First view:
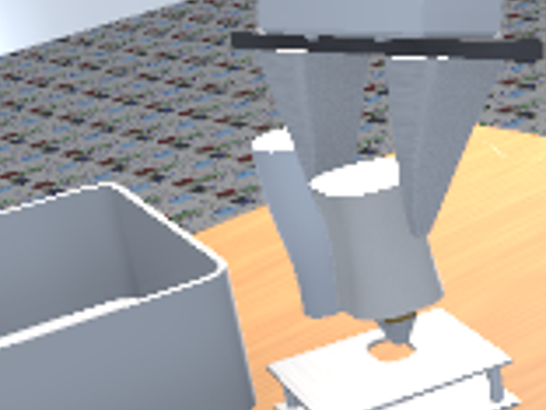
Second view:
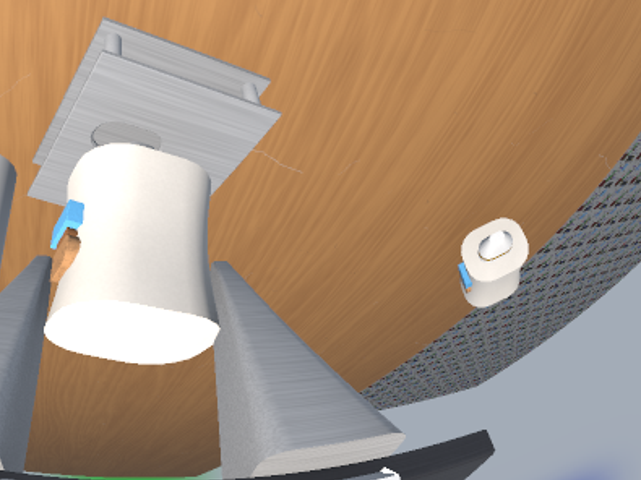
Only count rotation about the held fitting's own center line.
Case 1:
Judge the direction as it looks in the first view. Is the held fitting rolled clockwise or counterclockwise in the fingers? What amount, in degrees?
20° clockwise

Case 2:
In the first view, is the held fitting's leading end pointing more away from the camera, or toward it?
Away

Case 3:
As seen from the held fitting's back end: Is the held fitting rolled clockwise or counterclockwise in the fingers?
Clockwise

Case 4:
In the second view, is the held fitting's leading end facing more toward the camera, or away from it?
Away
